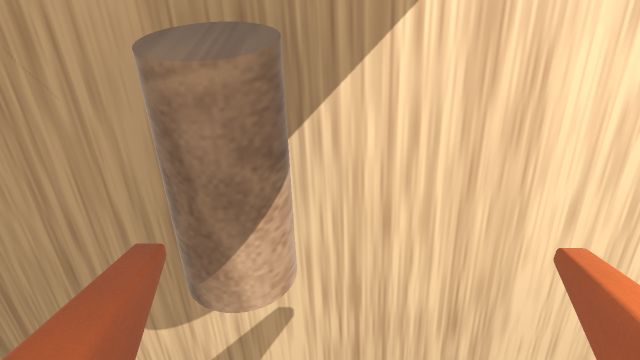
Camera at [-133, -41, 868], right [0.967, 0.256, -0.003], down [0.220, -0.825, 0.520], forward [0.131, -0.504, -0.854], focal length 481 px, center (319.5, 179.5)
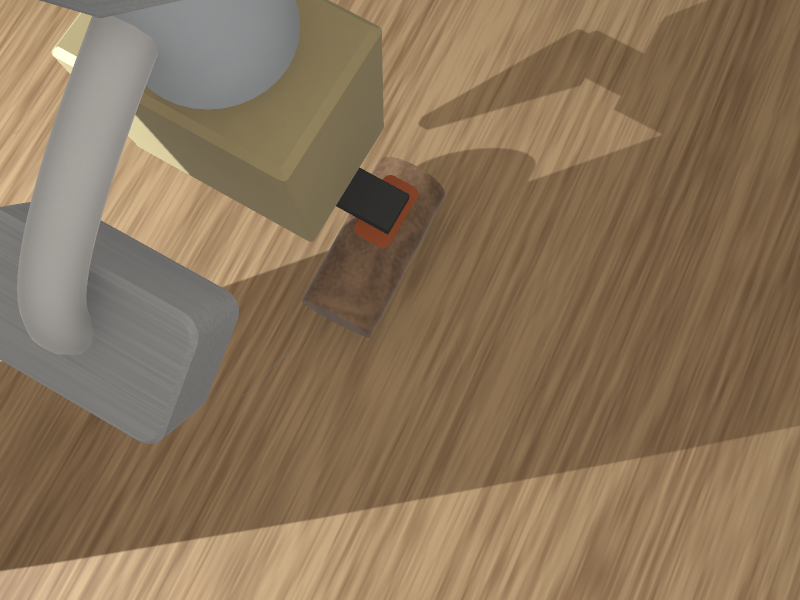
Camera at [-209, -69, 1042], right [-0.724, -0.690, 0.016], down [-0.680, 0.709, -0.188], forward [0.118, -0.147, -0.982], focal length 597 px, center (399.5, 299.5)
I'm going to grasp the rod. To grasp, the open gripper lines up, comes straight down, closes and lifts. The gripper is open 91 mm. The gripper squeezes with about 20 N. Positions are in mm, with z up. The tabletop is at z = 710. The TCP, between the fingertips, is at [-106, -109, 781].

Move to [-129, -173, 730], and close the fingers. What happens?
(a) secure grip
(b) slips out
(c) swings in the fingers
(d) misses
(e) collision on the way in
b

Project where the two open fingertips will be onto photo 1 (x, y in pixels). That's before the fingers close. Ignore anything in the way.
[125, 277] and [361, 279]
